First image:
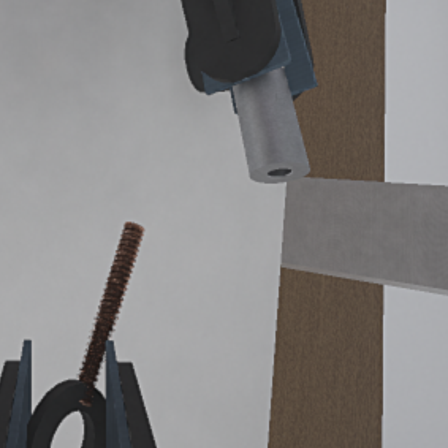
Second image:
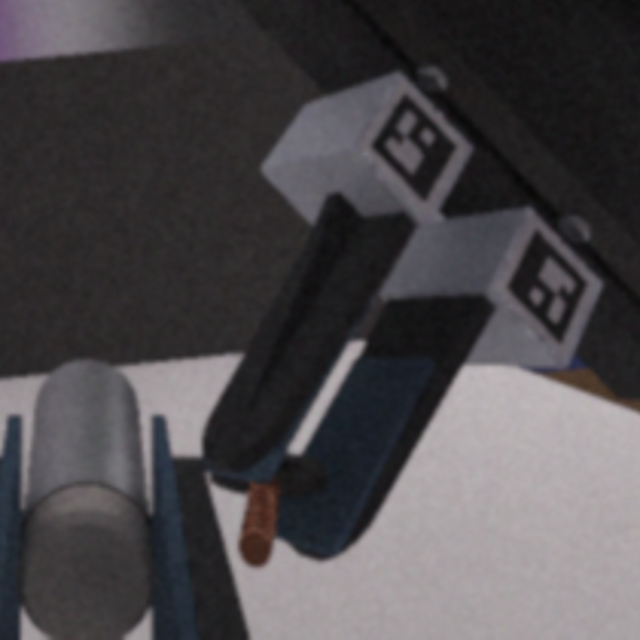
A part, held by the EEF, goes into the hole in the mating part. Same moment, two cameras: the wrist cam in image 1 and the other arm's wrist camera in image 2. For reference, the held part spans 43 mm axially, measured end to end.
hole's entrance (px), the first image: (279, 173)
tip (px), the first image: (135, 225)
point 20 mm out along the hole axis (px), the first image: (304, 285)
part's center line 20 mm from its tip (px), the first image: (99, 341)
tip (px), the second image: (254, 549)
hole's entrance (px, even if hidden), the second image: (86, 412)
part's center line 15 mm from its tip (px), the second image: (261, 511)
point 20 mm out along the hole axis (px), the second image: (87, 328)
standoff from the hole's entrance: 9.9 mm
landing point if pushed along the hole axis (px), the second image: (271, 611)
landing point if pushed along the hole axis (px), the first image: (131, 173)
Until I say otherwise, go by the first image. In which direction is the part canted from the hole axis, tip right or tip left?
right
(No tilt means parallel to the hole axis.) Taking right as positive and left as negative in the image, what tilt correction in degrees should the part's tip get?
-20.6°
